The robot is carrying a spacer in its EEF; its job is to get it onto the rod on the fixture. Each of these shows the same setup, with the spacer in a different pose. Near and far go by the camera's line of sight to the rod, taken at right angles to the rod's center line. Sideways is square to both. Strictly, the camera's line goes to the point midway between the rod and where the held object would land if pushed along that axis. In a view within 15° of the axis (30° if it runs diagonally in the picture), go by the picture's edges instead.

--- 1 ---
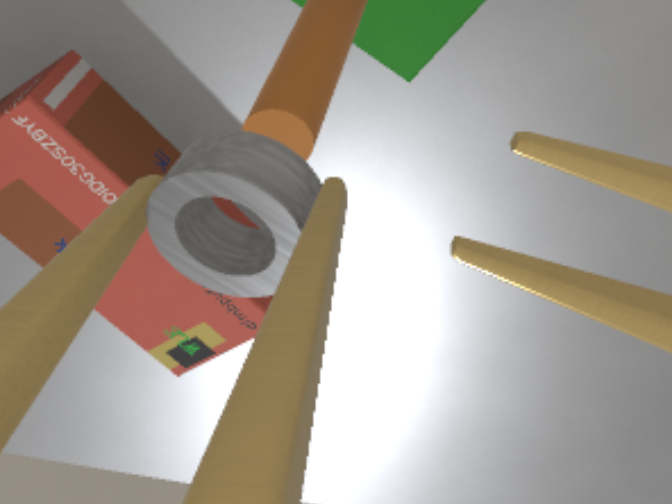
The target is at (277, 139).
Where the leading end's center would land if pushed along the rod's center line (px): (276, 139)

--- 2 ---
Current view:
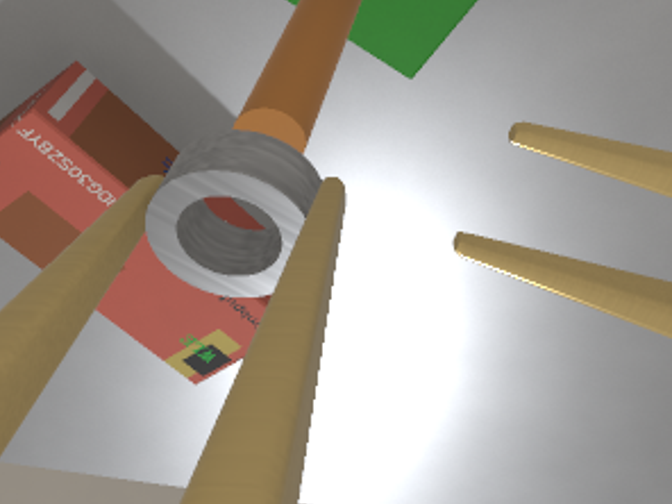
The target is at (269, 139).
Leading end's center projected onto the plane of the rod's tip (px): (270, 145)

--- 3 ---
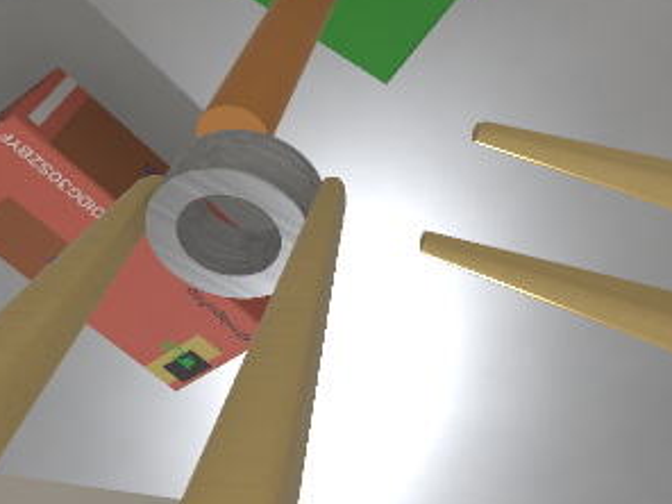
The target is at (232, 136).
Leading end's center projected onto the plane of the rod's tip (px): (274, 139)

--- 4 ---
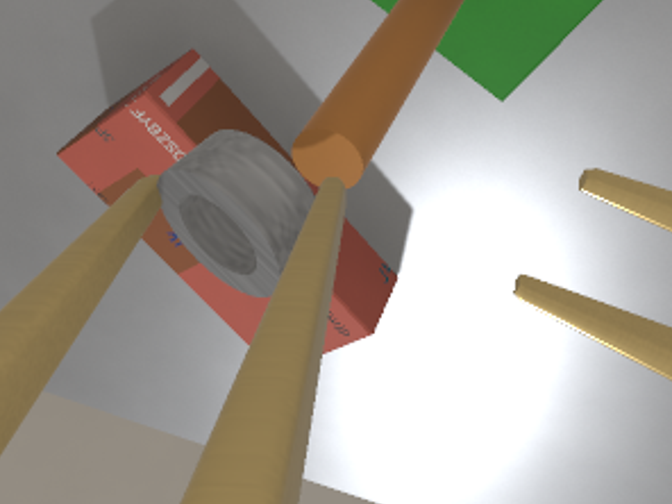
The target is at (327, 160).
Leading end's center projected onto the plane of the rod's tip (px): (292, 154)

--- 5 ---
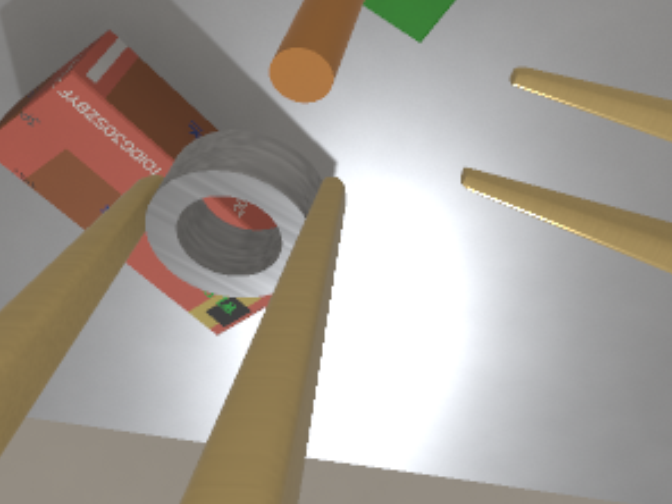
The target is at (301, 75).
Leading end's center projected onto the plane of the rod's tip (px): (301, 75)

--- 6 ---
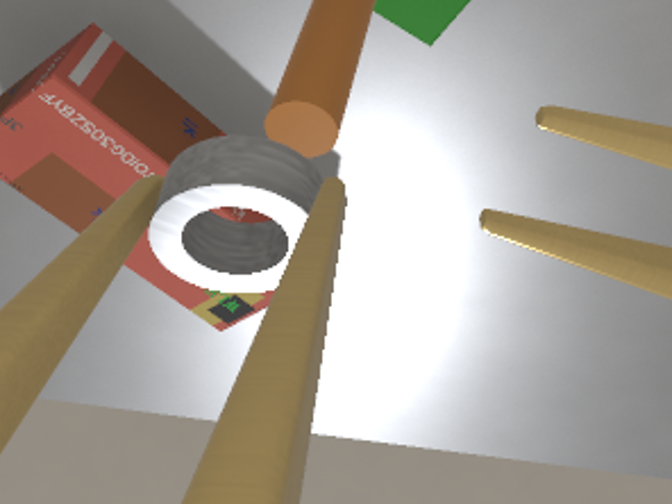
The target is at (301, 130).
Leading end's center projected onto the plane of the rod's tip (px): (269, 131)

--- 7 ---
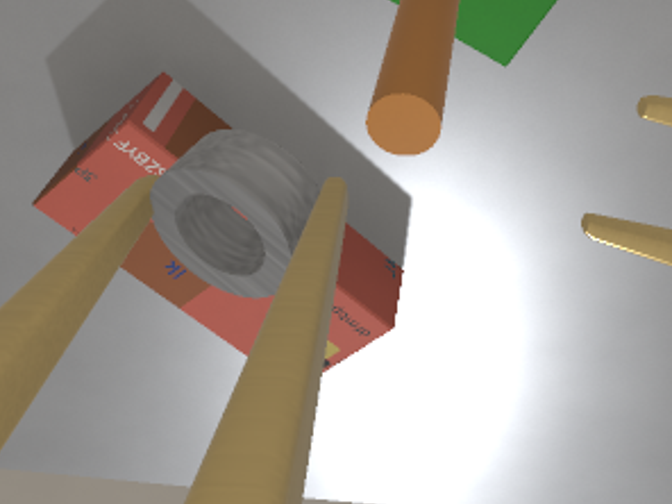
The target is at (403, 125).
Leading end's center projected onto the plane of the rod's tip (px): (278, 147)

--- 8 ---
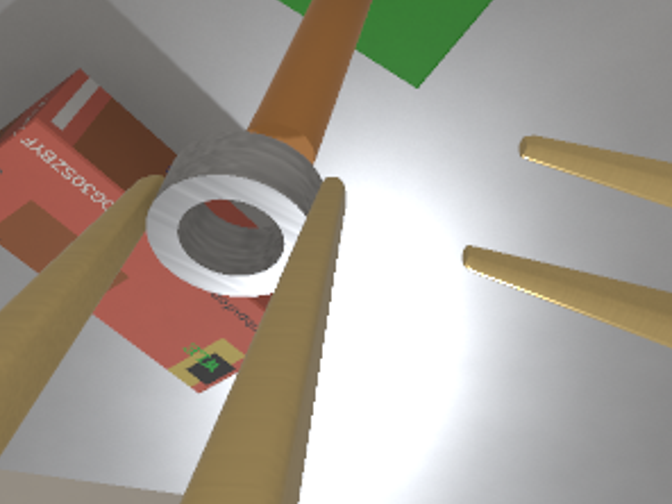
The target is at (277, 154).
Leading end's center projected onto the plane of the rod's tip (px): (265, 153)
